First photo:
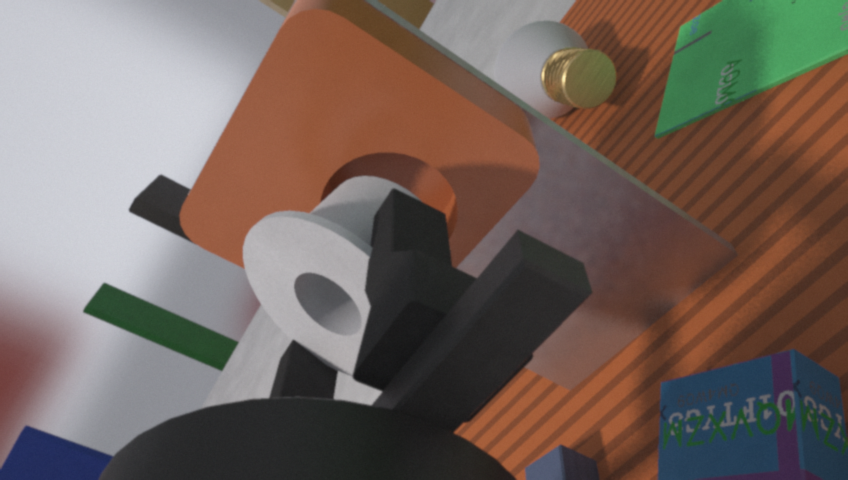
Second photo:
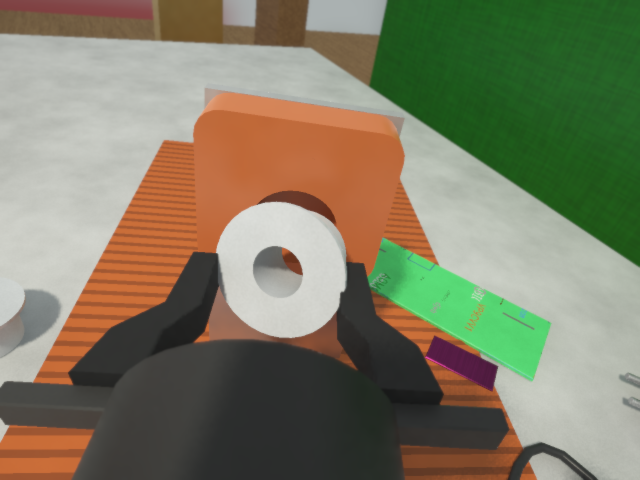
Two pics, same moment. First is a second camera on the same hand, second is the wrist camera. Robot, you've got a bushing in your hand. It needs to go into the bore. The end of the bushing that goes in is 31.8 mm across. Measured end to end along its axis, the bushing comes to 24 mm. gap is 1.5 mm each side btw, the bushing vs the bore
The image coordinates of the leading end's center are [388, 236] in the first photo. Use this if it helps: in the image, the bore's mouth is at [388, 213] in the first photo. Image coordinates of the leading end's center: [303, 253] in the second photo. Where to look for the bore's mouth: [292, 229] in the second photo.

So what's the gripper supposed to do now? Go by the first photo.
Tilt the bushing's back end 27.5° to the right and 8.3° toward the viewer, pivoting on its leading end. Shift the bushing 5.2 mm away from the viewer. Then guide it straight in.

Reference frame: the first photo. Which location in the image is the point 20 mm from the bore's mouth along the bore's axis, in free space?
[384, 262]

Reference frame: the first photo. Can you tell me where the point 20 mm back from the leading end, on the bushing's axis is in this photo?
[338, 292]

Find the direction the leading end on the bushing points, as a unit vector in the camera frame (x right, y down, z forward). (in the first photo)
[0.48, -0.58, 0.66]

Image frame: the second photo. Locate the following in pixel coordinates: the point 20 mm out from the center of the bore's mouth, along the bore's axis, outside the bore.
[288, 261]

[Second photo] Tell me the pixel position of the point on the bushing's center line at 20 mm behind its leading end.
[282, 268]

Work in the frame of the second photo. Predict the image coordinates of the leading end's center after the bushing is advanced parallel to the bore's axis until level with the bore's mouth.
[305, 226]

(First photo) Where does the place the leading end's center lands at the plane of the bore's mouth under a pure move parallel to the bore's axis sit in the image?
[392, 196]

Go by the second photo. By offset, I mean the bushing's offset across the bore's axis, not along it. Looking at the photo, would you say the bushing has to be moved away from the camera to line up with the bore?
Yes

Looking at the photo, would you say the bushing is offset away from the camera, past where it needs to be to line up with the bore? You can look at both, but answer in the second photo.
No
